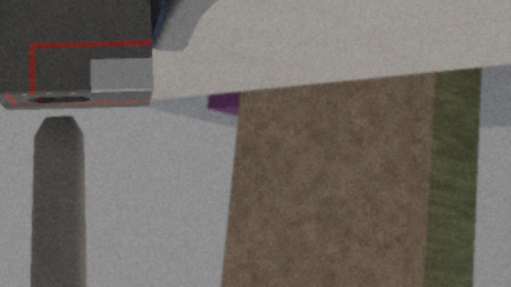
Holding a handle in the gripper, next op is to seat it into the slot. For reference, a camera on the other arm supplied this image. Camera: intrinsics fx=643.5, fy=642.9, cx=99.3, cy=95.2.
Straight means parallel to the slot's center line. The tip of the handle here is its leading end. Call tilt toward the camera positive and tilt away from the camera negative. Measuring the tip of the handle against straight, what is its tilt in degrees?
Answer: -20°

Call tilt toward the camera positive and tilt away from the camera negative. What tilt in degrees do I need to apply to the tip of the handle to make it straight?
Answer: +20°

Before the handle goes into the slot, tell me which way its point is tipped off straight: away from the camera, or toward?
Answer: Away
